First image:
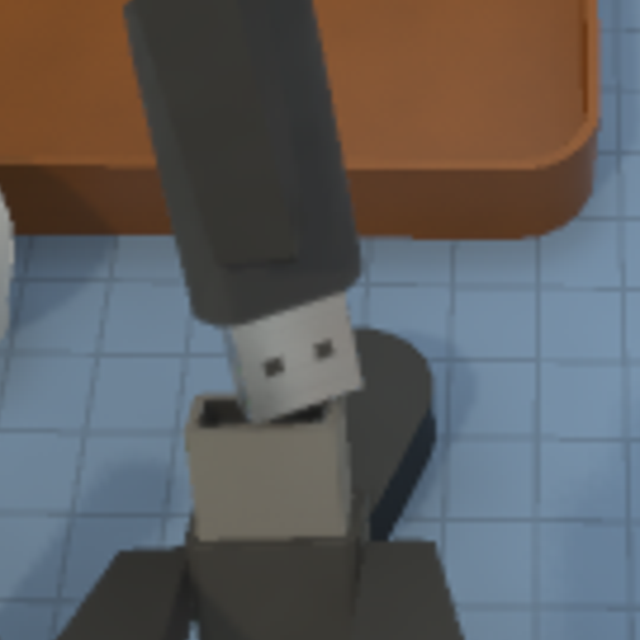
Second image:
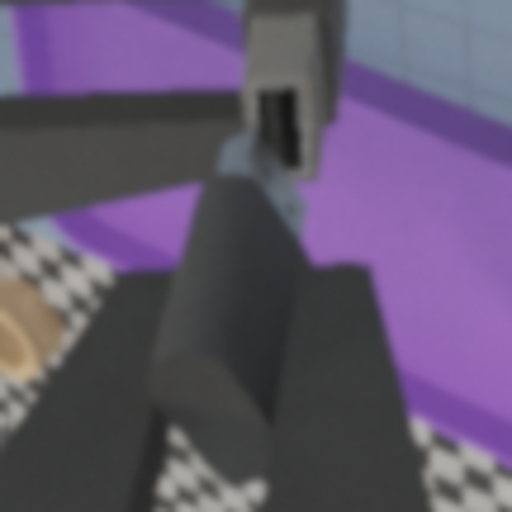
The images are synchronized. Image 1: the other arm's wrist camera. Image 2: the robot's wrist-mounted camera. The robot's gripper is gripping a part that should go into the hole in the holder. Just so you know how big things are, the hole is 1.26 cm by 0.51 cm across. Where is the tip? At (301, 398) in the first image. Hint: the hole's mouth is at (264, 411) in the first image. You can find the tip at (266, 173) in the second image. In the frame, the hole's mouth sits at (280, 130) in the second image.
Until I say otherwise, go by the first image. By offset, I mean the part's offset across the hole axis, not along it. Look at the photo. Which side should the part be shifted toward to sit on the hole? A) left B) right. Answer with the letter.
A
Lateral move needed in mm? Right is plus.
-3.9 mm
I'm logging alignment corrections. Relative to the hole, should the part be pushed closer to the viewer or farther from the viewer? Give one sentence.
It should be pushed farther from the viewer.
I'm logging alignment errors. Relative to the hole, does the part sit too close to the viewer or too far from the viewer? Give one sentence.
It sits too close to the viewer.
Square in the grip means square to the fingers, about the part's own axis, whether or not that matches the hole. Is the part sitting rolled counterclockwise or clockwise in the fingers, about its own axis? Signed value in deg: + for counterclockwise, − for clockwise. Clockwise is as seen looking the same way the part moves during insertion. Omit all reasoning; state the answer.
26
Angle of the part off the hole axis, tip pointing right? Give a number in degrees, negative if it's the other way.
5
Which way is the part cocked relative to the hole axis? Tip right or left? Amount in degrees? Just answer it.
right, 5°
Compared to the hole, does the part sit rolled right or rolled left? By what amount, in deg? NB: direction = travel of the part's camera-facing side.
right, 26°
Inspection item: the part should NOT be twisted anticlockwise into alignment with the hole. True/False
True
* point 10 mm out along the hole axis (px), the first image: (254, 326)
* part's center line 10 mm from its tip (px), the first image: (283, 312)
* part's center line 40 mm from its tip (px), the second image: (221, 395)
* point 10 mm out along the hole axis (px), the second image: (273, 183)
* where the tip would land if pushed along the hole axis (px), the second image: (268, 160)
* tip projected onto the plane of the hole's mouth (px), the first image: (303, 419)
